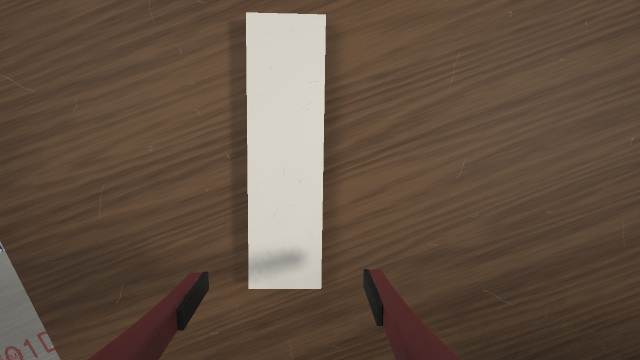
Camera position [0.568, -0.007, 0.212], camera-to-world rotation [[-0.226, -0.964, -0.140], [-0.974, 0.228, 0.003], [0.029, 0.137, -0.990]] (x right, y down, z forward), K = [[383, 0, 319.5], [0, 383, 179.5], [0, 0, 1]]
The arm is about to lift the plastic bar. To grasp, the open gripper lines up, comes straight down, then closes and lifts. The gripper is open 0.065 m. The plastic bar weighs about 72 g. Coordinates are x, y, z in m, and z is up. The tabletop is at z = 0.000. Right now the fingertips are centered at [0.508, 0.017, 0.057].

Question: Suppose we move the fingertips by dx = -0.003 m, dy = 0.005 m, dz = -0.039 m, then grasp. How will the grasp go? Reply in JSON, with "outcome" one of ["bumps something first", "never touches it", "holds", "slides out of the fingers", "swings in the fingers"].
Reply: {"outcome": "never touches it"}

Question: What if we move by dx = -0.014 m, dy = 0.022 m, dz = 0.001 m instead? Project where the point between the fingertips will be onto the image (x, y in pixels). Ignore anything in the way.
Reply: [243, 322]

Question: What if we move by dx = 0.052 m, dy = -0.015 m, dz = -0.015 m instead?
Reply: [293, 148]
